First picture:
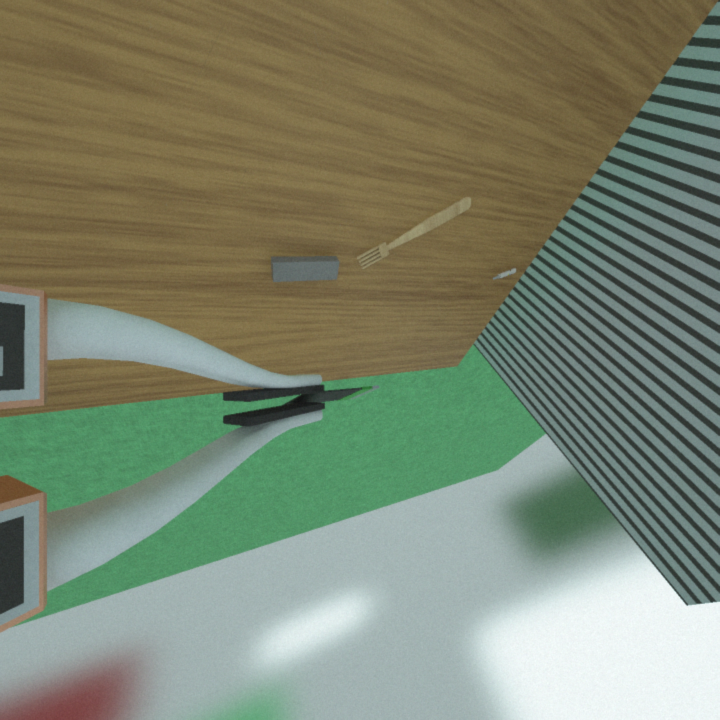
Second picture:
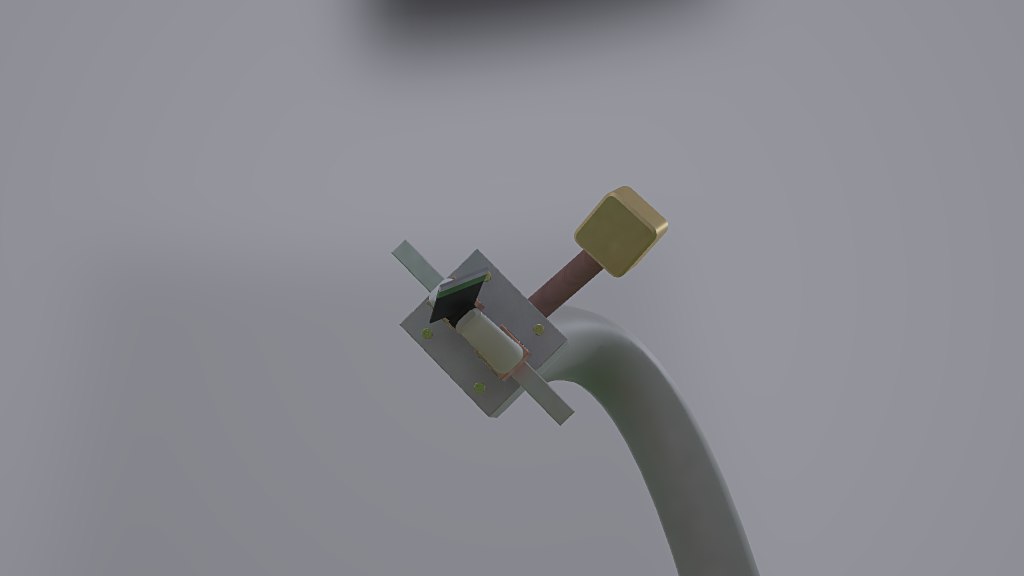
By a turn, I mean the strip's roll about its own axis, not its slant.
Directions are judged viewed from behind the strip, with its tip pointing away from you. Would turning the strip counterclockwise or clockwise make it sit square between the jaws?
Clockwise

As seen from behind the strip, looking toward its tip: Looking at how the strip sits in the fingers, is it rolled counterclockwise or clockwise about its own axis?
Counterclockwise

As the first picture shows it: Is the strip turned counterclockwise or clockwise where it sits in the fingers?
Counterclockwise

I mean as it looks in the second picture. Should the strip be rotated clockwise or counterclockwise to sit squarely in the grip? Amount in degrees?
Counterclockwise, 19°
